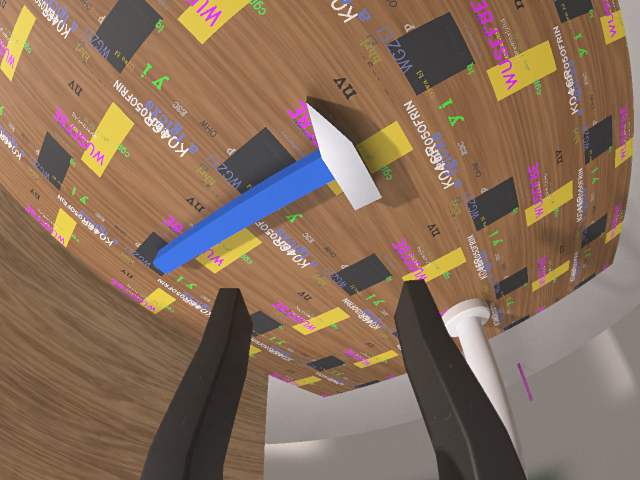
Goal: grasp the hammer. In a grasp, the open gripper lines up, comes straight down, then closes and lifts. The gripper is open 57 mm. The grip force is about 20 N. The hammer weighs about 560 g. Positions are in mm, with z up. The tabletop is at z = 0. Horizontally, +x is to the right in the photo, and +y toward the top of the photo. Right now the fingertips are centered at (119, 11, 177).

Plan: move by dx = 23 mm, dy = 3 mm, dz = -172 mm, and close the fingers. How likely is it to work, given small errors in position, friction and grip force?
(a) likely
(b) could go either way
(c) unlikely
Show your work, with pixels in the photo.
Open fingertips: (309, 136) and (374, 134)
Their height above the table: 5 mm
Way in: clear.
The fingers overlap it by 22 mm from their tips.
Width at the pads: 33 mm
Once gripped, the pads press on it about 10° from head-on.
Weight: about 560 g
Center of mass: (327, 168), 29 mm horizontally from the middle of where it's gripped
The pads can hold that.
Answer: a
